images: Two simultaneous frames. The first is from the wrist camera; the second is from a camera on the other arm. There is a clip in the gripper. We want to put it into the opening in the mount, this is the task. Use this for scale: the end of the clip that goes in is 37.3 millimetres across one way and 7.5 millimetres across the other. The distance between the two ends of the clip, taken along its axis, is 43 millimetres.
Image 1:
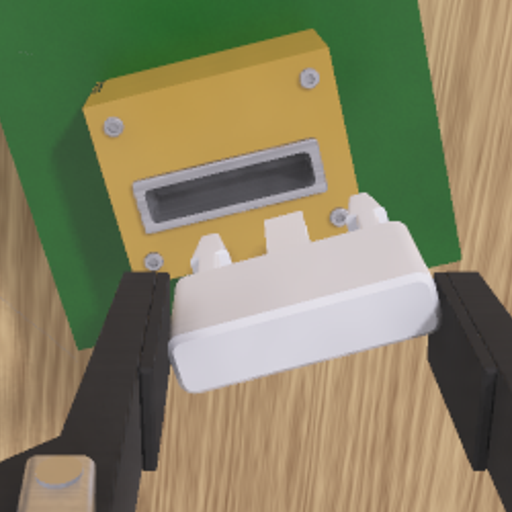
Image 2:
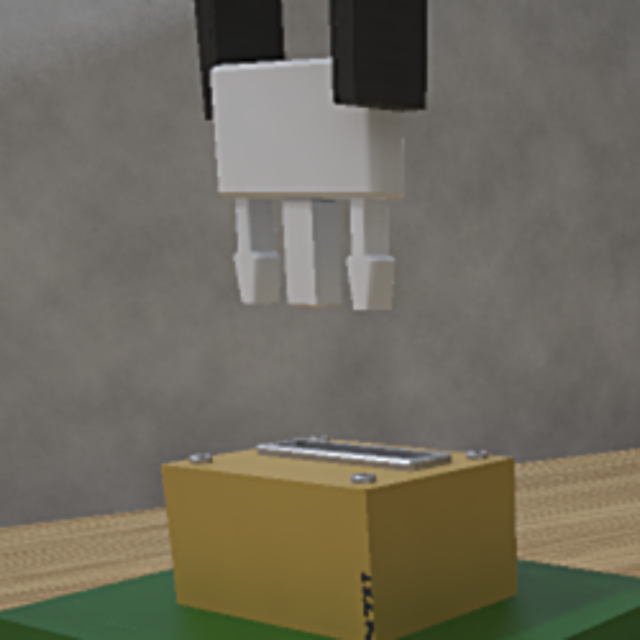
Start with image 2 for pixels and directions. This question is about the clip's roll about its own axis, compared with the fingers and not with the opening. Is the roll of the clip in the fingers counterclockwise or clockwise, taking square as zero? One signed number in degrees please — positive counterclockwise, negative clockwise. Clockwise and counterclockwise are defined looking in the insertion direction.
16
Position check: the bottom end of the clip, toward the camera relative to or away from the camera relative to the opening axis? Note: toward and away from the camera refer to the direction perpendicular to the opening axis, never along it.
away
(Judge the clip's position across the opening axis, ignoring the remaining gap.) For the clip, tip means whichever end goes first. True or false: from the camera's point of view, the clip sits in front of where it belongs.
False
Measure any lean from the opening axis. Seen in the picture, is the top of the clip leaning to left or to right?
right
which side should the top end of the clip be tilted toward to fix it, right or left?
left
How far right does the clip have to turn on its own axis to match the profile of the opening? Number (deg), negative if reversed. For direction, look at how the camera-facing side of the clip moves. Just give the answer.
-3
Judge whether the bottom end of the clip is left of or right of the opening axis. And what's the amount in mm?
5.2 mm left
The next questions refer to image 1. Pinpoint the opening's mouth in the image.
x=230, y=188
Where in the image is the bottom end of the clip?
x=287, y=232
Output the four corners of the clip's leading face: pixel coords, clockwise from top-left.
x=199, y=237, x=367, y=191, x=376, y=226, x=210, y=271
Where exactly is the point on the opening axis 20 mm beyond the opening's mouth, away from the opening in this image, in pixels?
x=233, y=218
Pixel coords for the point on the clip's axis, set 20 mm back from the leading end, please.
x=294, y=274
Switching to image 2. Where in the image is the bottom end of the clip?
x=315, y=305
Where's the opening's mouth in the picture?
x=351, y=449
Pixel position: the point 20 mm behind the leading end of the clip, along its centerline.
x=309, y=197
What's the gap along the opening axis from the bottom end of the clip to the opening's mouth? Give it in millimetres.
27.4 mm
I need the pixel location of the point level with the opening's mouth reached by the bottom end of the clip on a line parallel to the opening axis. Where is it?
x=325, y=443
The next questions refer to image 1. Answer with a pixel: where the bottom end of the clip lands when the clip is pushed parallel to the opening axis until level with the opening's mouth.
x=276, y=188
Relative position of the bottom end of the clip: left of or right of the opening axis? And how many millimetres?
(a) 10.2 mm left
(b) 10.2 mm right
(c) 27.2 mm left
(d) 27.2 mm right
b
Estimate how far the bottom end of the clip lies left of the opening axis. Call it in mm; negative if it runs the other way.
-10.2
